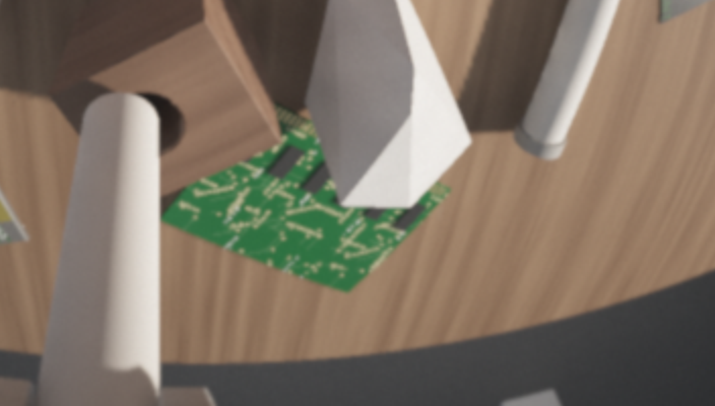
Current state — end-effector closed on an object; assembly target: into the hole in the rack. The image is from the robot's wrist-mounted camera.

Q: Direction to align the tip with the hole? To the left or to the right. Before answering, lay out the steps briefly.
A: Tip at (120, 121), hole at (144, 125)
Gap along the axis ≈ 3.0 mm
Pushed straight in, it lands at (122, 113)
Its miss has a component of 24.0 px to the left
Scale that way ≈ 4.56 px/mm
Offset = 24.0 / 4.56 = 5.3 mm
Final answer: Right
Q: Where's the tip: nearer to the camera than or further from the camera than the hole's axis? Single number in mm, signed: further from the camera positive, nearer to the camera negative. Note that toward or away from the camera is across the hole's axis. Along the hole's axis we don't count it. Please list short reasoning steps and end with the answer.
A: Tip at (120, 121), hole at (144, 125)
Gap along the axis ≈ 3.0 mm
Pushed straight in, it lands at (122, 113)
Its miss has a component of 9.4 px nearer to the camera
Scale that way ≈ 3.72 px/mm
Offset = 9.4 / 3.72 = 2.5 mm
Final answer: -2.5
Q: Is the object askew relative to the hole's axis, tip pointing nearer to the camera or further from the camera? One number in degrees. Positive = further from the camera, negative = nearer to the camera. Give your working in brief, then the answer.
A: If it were straight, the object would be seen about 34° from end-on
It's seen about 35° from end-on
Its back end leans 35 - 34 = 1° further from the camera, so its tip points nearer to the camera
Final answer: -1
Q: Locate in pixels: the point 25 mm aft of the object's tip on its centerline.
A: (114, 197)
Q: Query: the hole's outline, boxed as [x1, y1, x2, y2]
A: [106, 94, 182, 155]
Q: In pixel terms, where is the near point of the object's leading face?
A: (124, 93)
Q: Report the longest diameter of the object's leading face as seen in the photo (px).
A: 66
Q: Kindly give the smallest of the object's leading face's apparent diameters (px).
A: 53
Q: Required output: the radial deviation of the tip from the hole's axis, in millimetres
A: 5.8
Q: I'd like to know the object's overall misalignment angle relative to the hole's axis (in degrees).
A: 3
